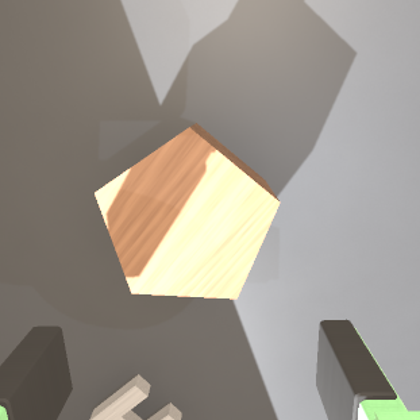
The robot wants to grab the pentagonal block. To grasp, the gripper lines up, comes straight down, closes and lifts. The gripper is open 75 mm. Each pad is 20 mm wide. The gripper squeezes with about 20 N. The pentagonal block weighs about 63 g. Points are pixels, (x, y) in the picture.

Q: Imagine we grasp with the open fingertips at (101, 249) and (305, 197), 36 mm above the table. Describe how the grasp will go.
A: It's held firmly, and lifts cleanly.
